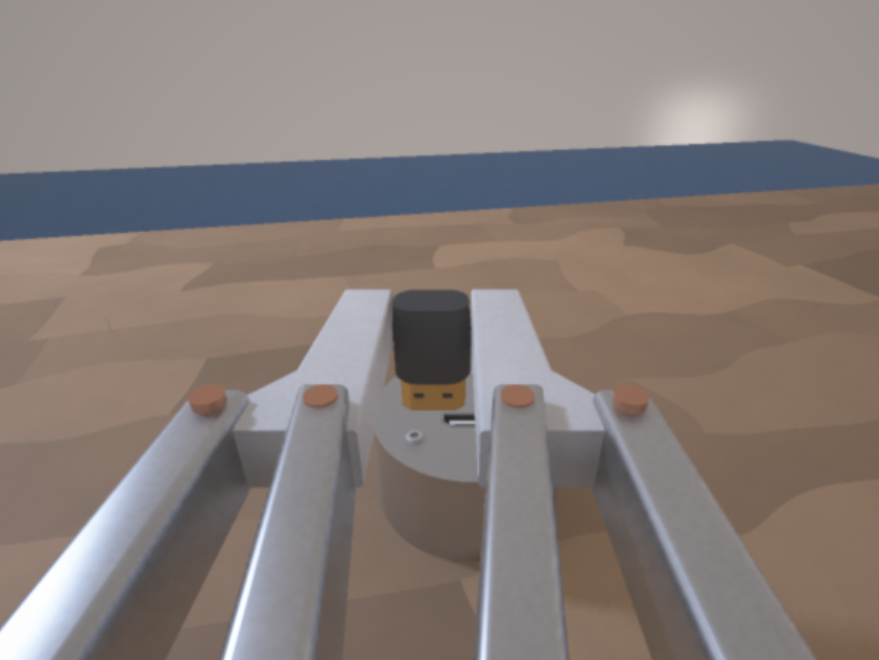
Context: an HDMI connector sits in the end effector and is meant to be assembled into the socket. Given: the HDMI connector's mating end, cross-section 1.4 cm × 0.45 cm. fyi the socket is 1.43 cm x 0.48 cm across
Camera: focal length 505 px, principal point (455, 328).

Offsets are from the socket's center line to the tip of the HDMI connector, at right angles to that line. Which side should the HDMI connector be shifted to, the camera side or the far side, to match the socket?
The far side, 14.9 mm.

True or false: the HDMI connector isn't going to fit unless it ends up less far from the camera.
False

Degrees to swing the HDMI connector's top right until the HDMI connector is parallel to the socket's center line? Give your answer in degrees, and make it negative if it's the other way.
0.0

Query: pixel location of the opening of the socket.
(470, 420)

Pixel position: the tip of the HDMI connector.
(433, 405)

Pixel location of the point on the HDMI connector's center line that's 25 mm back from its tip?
(431, 304)

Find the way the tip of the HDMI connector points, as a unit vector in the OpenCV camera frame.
[0.00, 0.87, 0.49]

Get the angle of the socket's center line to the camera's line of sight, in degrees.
50.2°

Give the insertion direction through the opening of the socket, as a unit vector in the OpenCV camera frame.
[0.00, 0.87, 0.49]

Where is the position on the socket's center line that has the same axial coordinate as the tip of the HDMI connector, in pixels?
(471, 367)

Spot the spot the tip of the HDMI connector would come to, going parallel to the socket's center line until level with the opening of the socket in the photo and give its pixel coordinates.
(435, 460)
